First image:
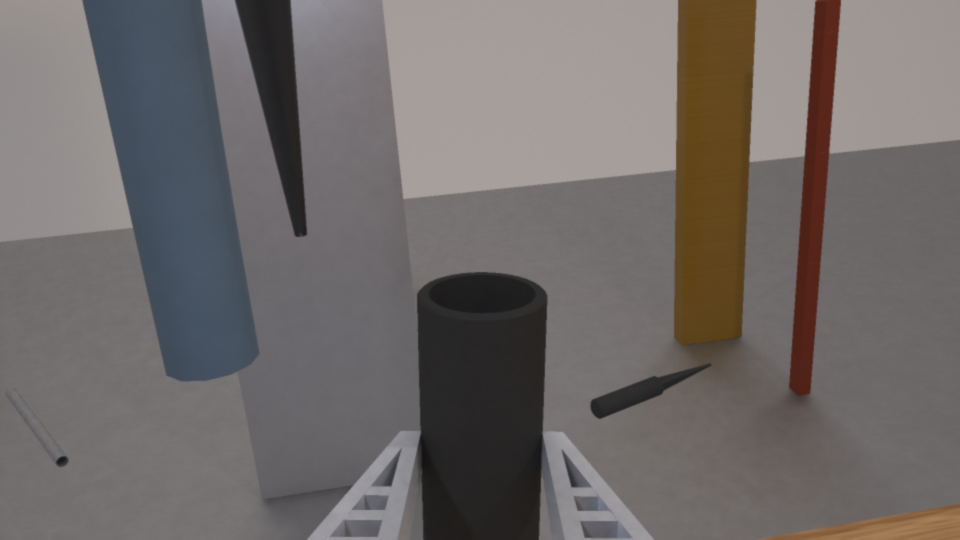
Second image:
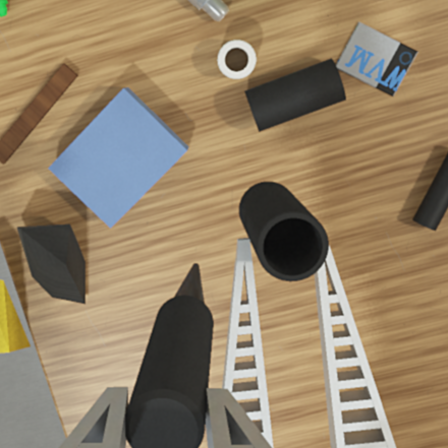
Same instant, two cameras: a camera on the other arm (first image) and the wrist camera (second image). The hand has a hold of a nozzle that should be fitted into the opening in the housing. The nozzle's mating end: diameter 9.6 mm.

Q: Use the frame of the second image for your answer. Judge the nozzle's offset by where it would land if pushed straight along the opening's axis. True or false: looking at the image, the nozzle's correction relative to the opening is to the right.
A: True
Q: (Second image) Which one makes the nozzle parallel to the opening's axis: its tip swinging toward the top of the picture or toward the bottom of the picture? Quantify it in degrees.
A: 0 degrees
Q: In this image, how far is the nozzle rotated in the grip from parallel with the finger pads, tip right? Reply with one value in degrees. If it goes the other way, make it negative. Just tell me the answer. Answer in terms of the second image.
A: 5
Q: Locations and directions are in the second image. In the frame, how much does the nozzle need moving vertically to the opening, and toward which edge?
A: 3.2 mm, toward the top edge
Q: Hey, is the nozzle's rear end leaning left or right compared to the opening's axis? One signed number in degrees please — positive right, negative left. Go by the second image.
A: -5
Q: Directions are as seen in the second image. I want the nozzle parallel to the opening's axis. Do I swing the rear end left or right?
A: right
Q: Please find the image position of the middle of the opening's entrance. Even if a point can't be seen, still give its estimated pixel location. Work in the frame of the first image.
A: (482, 292)
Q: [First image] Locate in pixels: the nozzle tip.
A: (301, 235)
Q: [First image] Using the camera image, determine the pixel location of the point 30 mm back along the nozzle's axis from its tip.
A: (268, 32)
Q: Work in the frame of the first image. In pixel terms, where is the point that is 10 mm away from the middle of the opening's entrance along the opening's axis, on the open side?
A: (482, 232)
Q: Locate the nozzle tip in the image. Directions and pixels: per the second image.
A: (195, 266)
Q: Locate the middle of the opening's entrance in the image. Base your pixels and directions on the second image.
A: (292, 247)
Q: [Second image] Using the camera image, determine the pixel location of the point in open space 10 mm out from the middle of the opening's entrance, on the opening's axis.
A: (298, 255)
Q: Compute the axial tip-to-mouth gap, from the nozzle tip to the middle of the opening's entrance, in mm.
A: 9.4 mm
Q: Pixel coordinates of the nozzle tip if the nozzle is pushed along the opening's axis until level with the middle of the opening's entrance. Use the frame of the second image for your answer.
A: (194, 257)
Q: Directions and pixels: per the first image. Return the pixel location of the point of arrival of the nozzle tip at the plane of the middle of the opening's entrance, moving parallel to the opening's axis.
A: (305, 291)
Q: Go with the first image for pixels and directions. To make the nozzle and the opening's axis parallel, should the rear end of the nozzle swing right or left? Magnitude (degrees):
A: right, 5 degrees
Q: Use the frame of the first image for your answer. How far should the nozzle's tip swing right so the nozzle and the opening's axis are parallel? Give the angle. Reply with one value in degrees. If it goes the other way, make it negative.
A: -5
